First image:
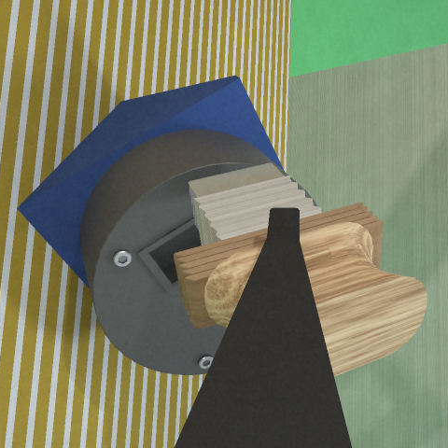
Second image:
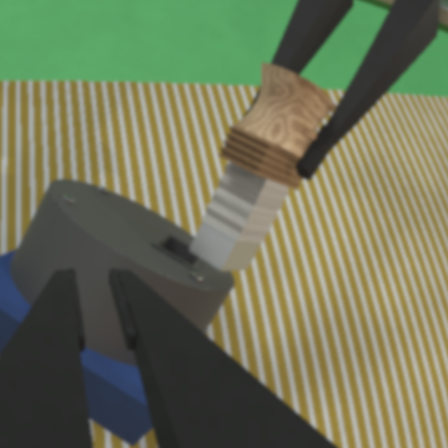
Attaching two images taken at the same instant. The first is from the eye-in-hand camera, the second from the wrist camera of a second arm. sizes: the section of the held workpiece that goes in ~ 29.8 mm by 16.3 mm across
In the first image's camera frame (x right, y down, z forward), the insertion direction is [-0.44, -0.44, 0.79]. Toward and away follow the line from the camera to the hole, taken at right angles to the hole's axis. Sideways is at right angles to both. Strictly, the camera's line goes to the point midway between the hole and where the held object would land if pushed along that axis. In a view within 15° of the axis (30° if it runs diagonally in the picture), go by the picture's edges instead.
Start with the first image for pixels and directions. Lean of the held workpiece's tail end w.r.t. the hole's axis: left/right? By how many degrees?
2° left
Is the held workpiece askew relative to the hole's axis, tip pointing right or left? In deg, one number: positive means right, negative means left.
2
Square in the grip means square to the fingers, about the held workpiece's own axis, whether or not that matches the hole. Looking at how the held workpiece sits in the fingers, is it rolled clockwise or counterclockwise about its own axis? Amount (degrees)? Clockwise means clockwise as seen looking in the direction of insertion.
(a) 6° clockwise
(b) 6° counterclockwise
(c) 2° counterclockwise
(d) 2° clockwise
c
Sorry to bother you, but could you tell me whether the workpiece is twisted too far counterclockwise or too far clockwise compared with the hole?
Clockwise
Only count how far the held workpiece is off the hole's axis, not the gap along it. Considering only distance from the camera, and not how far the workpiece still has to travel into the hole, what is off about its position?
It is too close to the camera
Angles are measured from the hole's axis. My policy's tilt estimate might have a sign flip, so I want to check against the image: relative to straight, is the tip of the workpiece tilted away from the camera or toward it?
The tip is tilted toward the camera.
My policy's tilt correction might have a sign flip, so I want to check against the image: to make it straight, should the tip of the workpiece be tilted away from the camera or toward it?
The tip should be tilted away from the camera.
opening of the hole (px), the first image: x=196, y=248
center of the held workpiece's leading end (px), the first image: x=232, y=191
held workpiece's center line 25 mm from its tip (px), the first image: x=258, y=227
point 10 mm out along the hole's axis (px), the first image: x=204, y=261
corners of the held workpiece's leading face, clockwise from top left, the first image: x=189, y=181, x=268, y=162, x=271, y=201, x=195, y=220
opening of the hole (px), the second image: x=181, y=248
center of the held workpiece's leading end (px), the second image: x=218, y=261
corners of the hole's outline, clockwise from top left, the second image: x=159, y=245, x=172, y=234, x=202, y=252, x=192, y=264
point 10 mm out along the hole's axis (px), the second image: x=192, y=229
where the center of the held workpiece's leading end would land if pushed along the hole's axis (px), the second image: x=208, y=278
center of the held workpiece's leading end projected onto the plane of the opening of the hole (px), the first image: x=224, y=182
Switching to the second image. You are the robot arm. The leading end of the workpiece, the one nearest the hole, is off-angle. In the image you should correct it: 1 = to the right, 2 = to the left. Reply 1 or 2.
2
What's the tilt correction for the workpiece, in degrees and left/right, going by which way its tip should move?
3° left
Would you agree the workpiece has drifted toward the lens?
Yes
